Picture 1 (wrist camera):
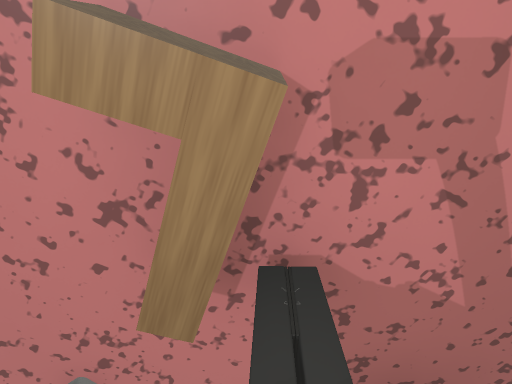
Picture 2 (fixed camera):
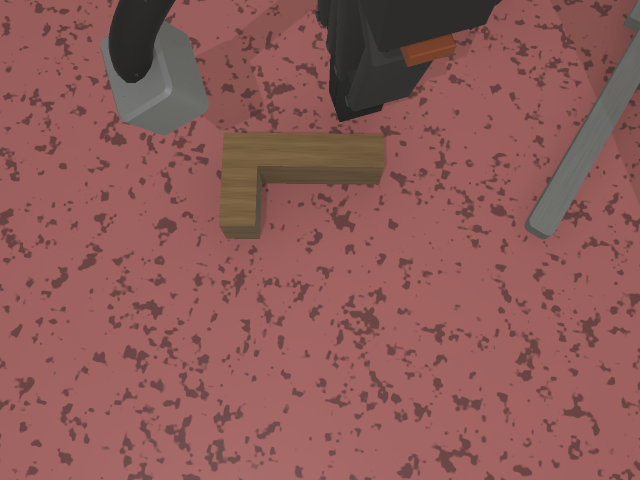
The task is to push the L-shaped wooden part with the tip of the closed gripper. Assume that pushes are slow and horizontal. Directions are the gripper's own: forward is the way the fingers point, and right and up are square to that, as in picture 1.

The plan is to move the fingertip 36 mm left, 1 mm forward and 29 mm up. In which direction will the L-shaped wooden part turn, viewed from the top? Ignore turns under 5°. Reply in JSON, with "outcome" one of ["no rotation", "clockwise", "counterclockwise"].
{"outcome": "clockwise"}

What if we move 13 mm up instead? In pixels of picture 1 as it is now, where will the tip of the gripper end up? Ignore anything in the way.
(288, 262)

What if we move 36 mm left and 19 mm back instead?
(158, 342)

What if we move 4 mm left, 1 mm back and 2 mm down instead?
(274, 299)
